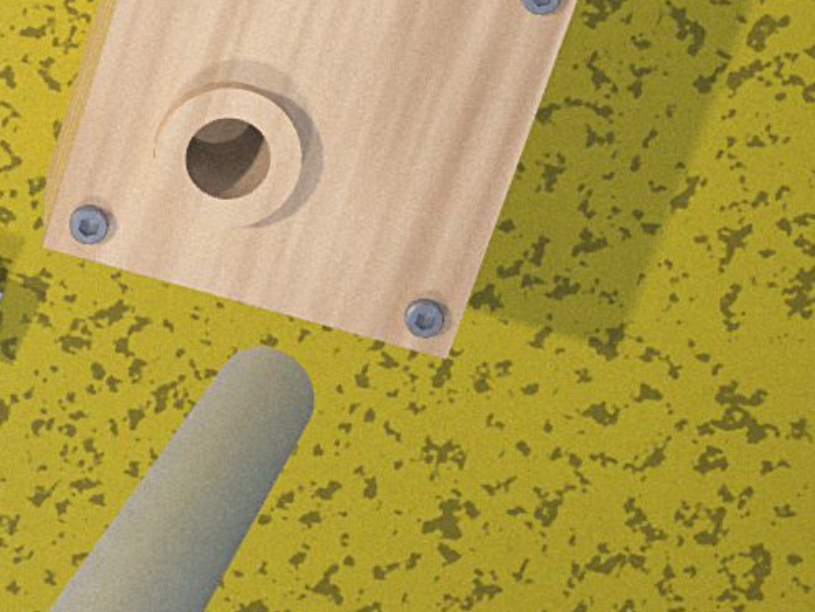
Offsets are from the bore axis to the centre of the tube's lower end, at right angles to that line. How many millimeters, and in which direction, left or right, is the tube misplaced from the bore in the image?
1.7 mm, left

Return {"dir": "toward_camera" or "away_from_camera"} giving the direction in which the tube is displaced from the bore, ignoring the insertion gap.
{"dir": "away_from_camera"}

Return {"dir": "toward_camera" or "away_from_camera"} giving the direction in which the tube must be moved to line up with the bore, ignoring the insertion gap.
{"dir": "toward_camera"}

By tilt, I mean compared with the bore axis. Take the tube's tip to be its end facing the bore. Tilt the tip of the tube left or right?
Left

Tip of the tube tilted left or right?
Right

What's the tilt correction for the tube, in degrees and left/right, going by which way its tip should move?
17° left

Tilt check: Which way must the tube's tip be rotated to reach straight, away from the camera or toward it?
The tip must be rotated 8° toward the camera.
